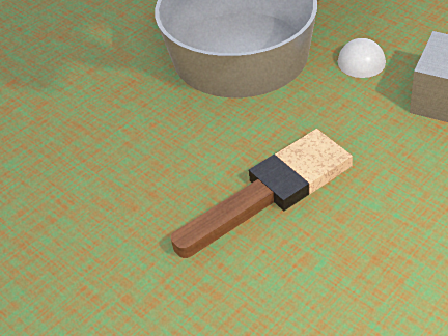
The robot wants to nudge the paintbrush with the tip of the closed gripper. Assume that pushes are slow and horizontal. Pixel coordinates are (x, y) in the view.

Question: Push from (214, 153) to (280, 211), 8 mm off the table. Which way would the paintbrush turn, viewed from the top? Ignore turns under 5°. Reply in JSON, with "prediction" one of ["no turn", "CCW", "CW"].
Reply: {"prediction": "CCW"}
